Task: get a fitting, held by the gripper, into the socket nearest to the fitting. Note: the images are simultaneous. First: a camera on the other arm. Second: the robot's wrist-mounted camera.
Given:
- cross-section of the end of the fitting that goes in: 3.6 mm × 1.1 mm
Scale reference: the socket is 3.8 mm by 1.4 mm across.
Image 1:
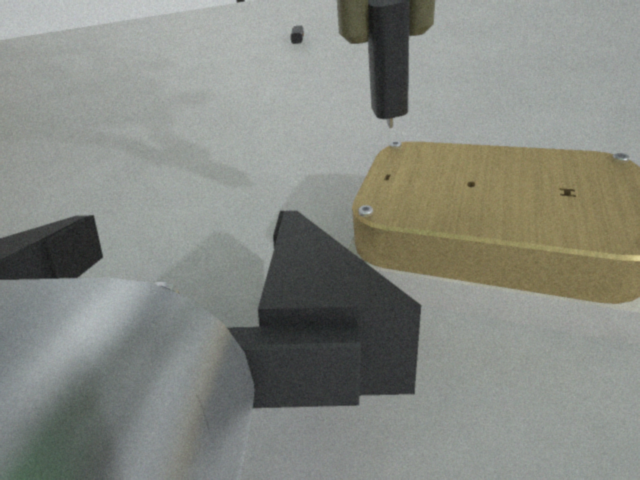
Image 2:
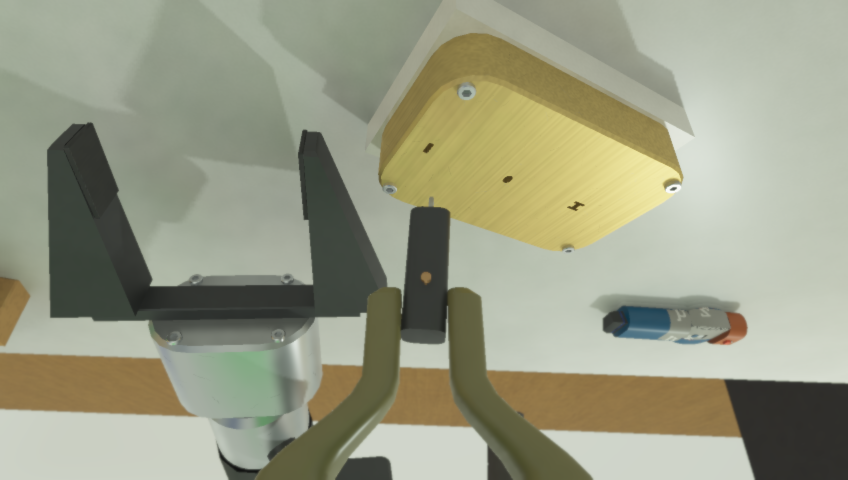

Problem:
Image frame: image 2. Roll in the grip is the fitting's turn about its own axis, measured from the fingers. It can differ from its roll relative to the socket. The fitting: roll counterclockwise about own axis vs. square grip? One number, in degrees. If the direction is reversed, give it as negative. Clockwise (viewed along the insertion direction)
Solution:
0

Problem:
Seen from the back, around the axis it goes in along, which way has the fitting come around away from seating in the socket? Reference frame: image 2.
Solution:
Counterclockwise

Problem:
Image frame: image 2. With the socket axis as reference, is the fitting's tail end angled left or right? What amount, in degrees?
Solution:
2° left

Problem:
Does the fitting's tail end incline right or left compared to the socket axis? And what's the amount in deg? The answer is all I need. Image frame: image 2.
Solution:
2° left

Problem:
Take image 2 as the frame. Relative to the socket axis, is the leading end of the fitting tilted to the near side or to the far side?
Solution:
Near side

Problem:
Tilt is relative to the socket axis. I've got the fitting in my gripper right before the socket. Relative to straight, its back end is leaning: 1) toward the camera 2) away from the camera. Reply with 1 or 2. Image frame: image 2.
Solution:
2

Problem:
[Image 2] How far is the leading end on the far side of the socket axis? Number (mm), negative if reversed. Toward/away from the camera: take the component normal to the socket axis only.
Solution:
-0.6

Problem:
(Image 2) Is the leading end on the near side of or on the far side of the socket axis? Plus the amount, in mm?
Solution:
0.6 mm to the near side
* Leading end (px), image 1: (389, 125)
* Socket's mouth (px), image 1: (387, 177)
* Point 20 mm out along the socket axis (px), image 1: (386, 116)
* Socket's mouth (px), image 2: (428, 148)
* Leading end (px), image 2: (431, 199)
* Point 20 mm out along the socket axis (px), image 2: (426, 213)
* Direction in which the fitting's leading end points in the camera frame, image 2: [0.07, -0.89, 0.46]
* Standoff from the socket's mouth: 16.6 mm
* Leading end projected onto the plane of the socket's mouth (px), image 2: (432, 146)
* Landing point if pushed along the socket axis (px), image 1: (390, 175)
